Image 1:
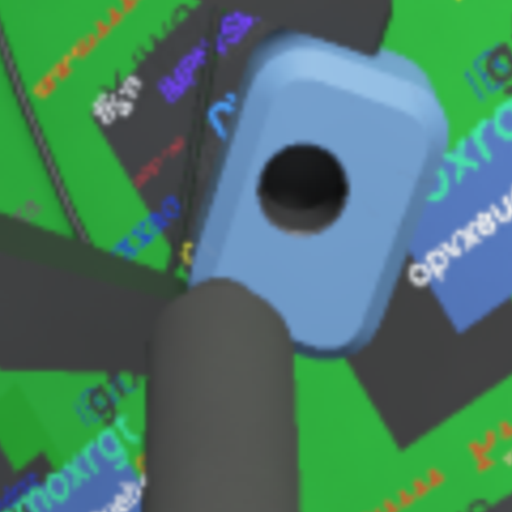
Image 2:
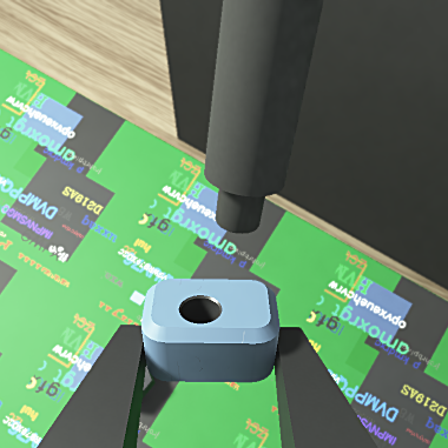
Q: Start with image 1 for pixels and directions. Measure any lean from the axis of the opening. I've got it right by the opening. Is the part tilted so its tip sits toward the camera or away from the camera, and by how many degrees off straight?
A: Tip toward the camera, 6°
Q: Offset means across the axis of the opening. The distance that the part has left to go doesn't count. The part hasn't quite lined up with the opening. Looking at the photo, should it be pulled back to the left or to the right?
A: It should be pulled back to the right.
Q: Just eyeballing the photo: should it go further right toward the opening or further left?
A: It should go further right.
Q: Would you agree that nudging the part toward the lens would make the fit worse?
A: No
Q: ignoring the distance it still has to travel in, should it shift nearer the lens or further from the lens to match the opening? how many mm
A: nearer the lens, 4 mm
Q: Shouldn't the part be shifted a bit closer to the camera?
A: Yes
